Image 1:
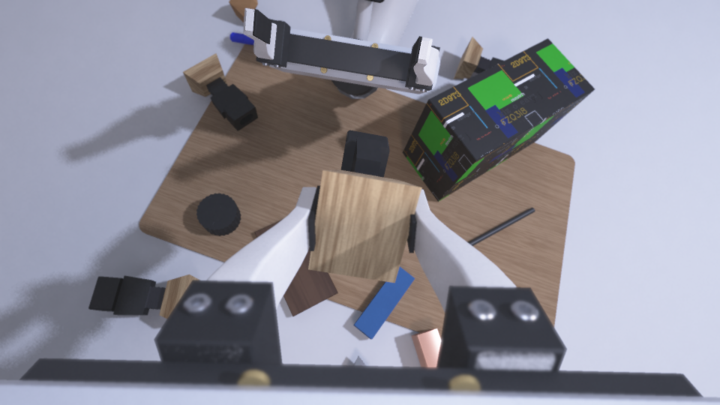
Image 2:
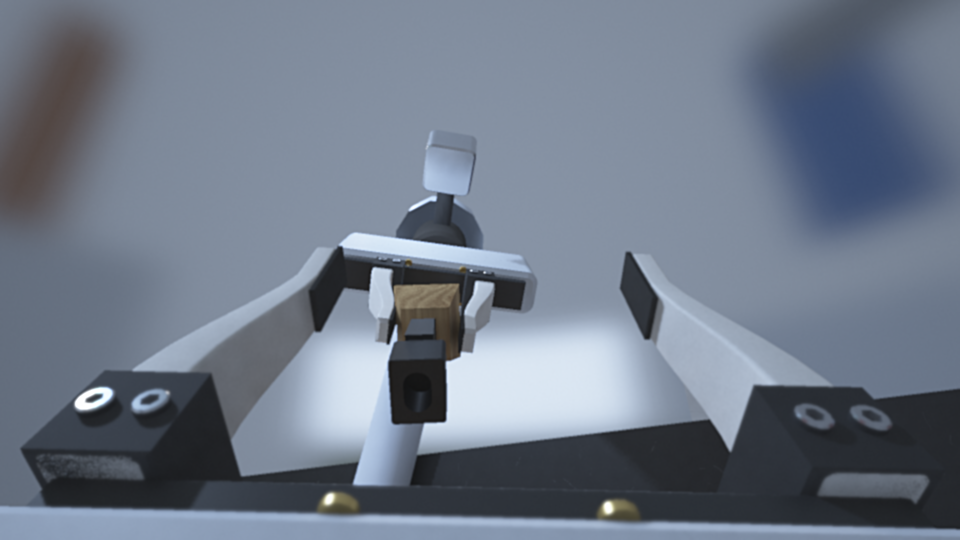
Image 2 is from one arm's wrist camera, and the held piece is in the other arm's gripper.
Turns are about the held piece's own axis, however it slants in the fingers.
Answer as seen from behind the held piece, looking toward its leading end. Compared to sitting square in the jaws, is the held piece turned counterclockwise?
No
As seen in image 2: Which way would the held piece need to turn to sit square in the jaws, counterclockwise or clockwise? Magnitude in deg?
9.4 degrees clockwise
